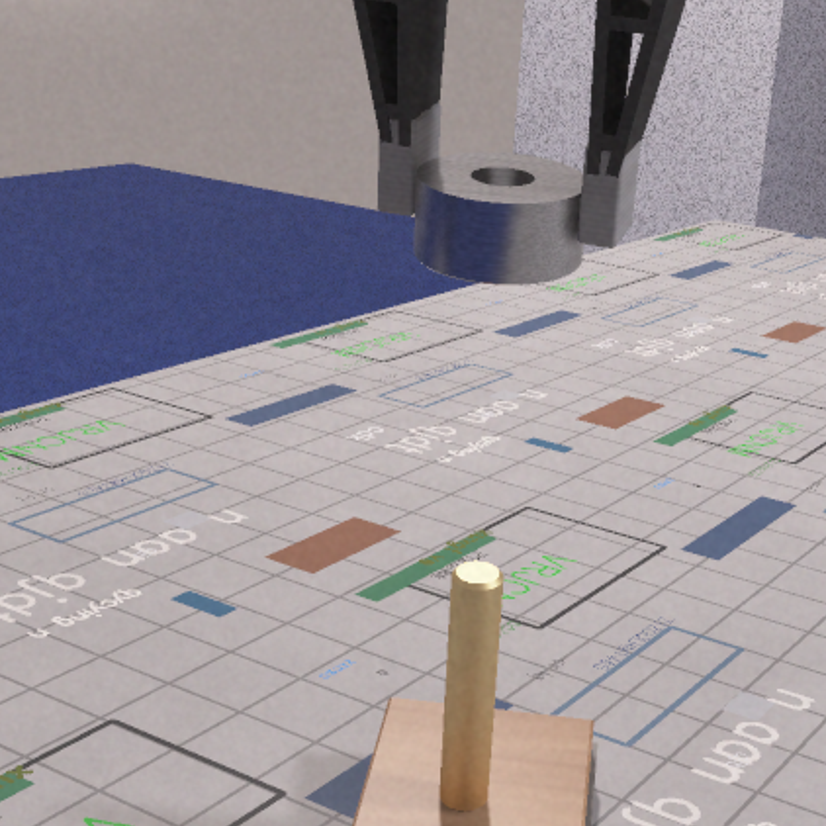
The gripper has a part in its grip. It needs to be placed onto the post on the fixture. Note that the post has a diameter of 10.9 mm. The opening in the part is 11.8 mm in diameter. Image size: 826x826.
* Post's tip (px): [477, 572]
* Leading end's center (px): [497, 255]
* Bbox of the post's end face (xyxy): [456, 561, 499, 583]
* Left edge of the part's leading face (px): [413, 249]
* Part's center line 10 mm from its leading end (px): [501, 204]
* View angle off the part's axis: 70°
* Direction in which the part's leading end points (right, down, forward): [-0.06, 0.90, 0.44]

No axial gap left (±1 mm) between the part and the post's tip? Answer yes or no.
No
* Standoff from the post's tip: 69.2 mm
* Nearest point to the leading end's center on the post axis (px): [497, 255]
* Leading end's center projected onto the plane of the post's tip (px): [477, 572]
